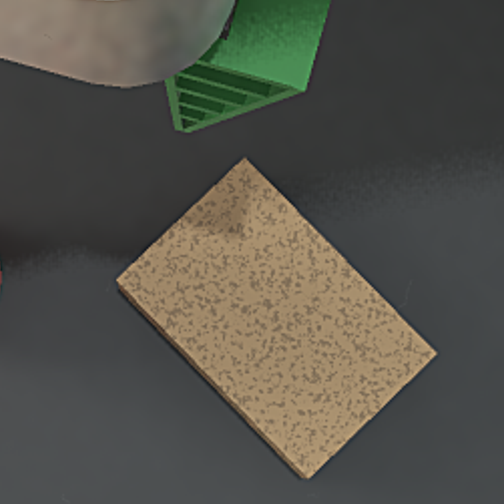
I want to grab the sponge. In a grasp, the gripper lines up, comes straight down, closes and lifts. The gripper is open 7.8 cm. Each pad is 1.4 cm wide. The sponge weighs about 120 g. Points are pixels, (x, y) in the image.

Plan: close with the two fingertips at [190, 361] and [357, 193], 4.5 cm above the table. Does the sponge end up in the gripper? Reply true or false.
false
